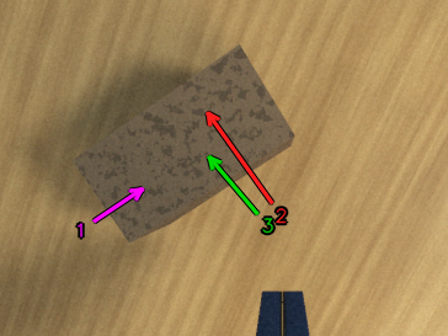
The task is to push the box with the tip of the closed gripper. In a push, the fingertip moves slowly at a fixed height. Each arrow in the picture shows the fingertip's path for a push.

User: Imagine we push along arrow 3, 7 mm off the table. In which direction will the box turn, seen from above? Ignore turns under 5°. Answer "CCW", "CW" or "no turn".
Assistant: no turn
